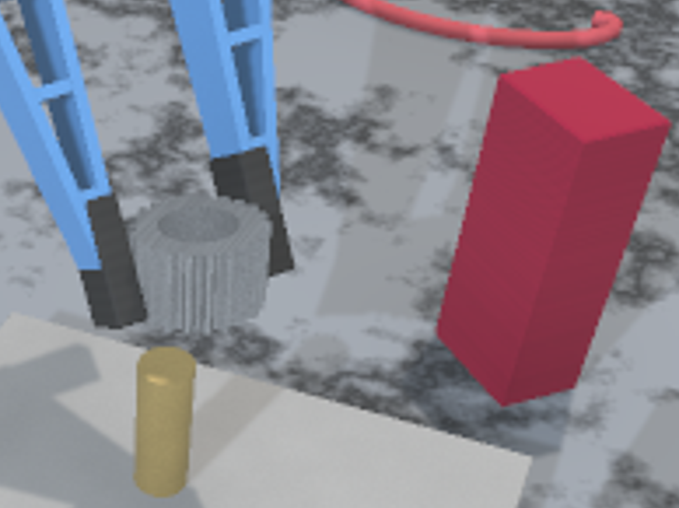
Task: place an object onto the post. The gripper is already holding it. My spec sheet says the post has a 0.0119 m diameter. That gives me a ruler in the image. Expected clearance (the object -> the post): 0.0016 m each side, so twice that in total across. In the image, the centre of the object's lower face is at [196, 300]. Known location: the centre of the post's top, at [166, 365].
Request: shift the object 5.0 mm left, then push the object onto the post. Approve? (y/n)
No. Swing the object's rear end 8 degrees closer to the camera, pivoting on its leading end. Then make that move, and slide it straight on.
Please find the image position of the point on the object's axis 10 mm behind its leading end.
[197, 253]
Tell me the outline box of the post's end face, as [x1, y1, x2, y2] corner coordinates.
[137, 346, 195, 384]
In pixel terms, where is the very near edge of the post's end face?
[165, 384]
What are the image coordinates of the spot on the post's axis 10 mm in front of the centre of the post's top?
[168, 326]
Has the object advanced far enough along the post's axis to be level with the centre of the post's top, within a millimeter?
No
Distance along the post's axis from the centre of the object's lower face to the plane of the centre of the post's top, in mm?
17.8 mm
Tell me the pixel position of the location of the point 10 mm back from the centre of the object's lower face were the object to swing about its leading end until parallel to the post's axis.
[199, 257]
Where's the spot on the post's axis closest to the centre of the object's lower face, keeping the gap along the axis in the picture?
[170, 295]
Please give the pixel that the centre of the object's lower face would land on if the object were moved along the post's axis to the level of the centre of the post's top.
[191, 369]
